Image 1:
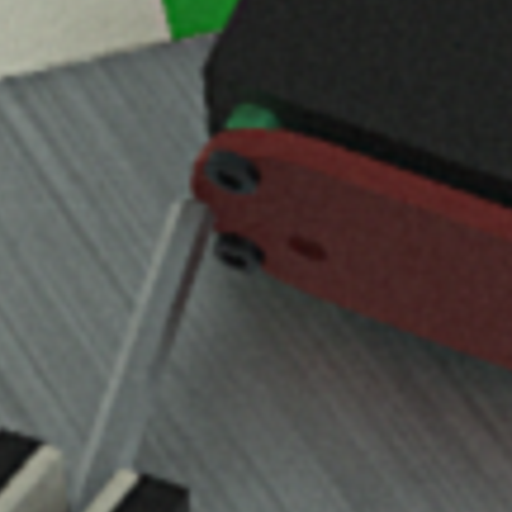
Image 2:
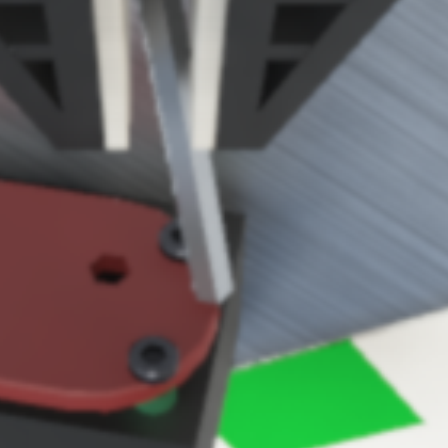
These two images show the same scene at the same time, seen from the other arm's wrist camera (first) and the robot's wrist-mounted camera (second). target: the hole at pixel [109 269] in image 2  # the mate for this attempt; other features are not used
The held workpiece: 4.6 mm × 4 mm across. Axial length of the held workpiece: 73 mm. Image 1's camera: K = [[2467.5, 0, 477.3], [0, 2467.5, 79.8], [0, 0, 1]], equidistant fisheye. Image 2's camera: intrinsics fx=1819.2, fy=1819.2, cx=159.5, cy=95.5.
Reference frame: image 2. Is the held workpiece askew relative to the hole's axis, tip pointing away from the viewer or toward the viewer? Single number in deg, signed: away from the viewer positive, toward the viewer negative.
2
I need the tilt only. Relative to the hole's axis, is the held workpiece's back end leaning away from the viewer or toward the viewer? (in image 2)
toward
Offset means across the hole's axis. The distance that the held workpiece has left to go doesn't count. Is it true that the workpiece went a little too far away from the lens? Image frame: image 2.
No
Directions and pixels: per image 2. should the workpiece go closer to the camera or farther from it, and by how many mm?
farther from the camera, 3.1 mm
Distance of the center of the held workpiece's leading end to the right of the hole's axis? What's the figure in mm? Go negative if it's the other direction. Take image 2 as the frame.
11.4
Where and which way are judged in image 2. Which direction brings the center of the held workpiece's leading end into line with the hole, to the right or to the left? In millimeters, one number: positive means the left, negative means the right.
11.4
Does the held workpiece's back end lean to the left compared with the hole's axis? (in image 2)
yes
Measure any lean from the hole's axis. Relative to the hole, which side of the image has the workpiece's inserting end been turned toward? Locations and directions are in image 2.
Right
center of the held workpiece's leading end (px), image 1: (194, 209)
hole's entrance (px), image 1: (307, 248)
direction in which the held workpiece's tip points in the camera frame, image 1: [0.23, -0.80, 0.56]
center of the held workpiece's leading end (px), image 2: (213, 288)
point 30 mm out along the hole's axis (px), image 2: (105, 77)
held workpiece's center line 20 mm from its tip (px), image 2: (191, 169)
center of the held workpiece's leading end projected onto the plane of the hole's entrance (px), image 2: (212, 292)
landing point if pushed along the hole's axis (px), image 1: (197, 203)
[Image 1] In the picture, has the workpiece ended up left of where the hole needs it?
Yes
